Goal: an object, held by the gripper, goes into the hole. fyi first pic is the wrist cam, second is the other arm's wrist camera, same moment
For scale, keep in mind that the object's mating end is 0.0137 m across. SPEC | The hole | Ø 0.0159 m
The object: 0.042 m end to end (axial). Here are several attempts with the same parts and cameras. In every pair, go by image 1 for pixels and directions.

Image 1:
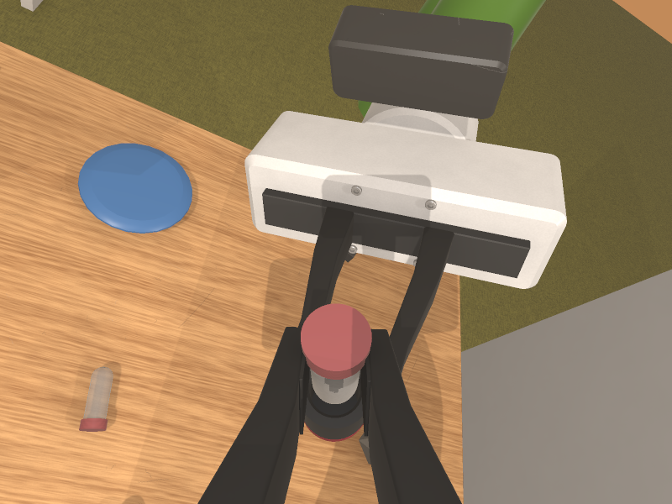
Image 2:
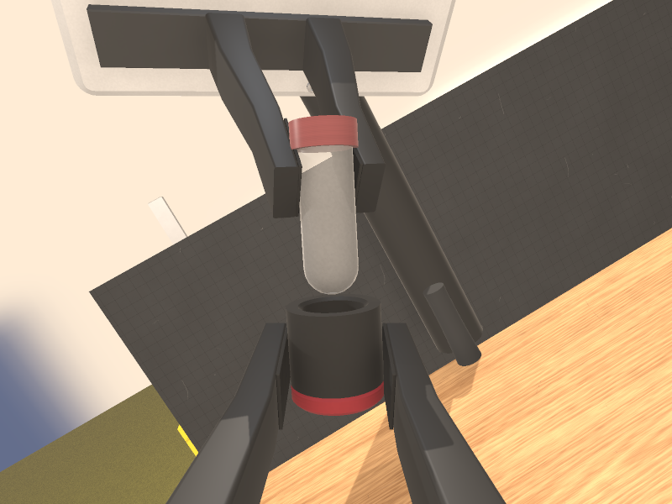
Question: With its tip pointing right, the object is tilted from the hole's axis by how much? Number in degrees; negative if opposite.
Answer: 0
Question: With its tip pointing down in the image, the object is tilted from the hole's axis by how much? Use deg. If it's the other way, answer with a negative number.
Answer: 0
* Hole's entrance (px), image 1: (334, 388)

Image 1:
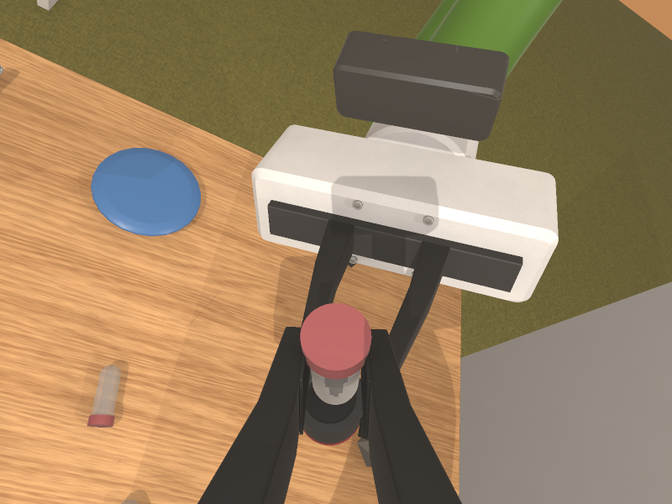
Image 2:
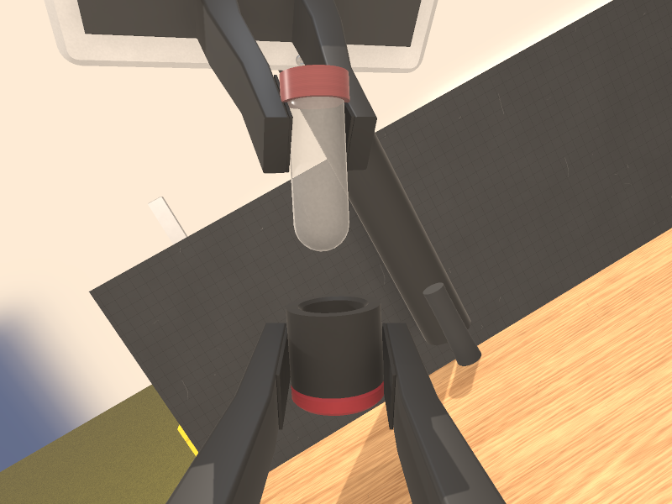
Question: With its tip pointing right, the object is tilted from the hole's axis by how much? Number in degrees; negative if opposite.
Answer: 0
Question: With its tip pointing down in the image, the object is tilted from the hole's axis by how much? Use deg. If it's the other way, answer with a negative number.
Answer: 0
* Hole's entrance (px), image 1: (330, 396)

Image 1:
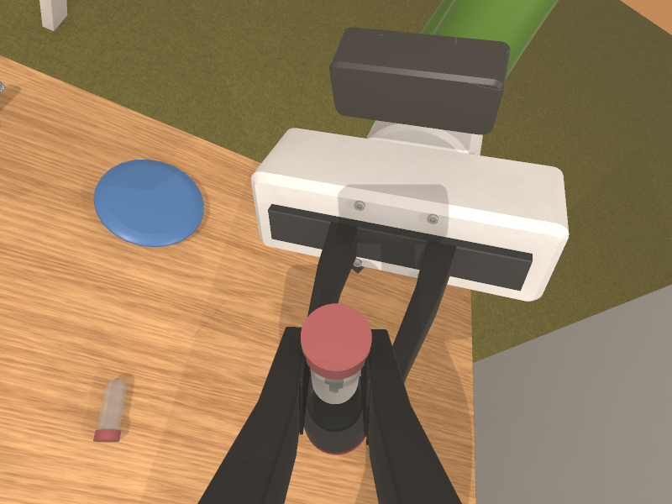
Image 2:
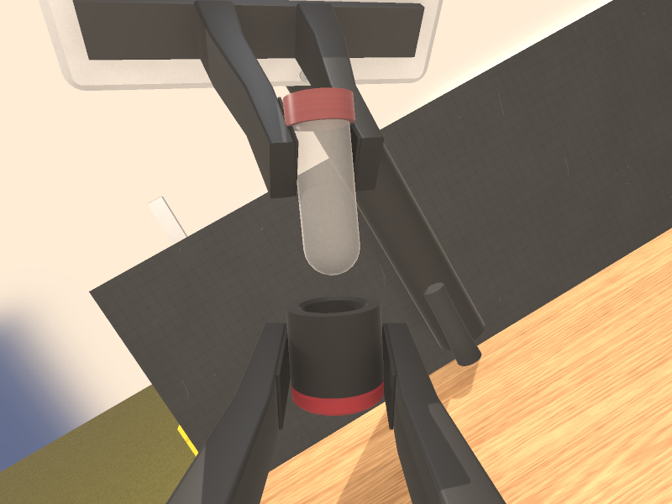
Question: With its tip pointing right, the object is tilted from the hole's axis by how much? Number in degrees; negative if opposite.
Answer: -2
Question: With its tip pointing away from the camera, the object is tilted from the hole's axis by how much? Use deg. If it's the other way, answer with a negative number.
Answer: 1
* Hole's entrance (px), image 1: (335, 402)

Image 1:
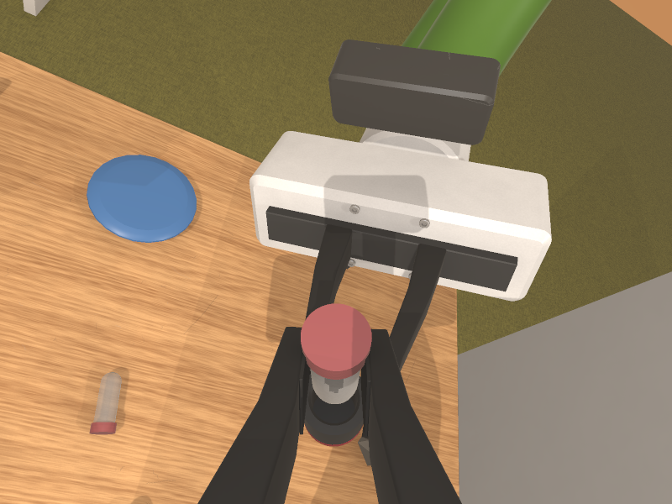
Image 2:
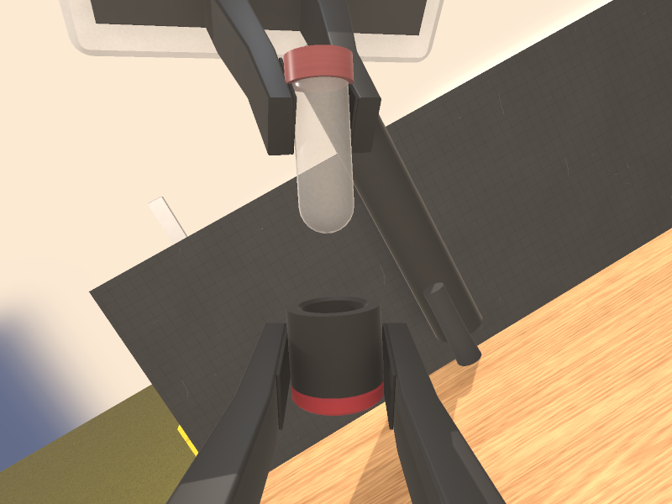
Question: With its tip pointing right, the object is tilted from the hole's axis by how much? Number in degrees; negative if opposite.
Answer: 0
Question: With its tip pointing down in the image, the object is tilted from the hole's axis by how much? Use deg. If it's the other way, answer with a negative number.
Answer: 0
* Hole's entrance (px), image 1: (334, 398)

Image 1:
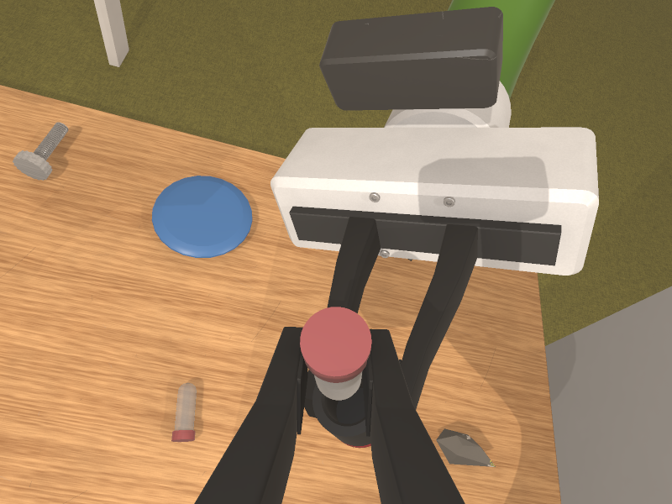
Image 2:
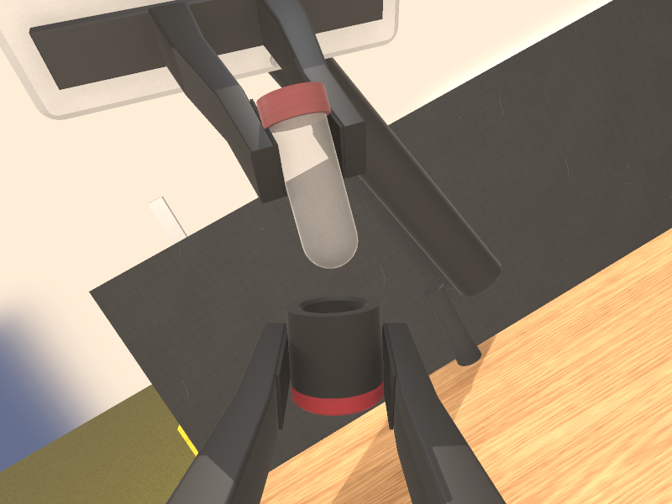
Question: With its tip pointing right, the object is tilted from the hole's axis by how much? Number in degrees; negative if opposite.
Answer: -11
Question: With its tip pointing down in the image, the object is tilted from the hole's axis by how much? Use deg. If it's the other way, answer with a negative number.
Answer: -3
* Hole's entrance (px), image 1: (347, 397)
